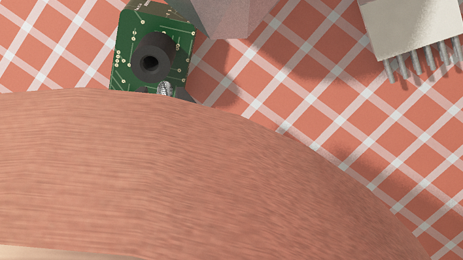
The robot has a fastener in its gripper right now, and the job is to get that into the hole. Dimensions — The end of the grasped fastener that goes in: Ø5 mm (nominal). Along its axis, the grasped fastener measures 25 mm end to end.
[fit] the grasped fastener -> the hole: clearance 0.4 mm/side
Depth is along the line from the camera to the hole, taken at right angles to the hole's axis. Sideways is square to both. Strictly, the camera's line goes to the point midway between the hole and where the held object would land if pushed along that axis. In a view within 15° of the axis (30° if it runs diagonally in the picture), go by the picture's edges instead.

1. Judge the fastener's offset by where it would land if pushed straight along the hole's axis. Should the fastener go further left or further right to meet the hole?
left

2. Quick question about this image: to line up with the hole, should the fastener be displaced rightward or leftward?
It should be displaced leftward.
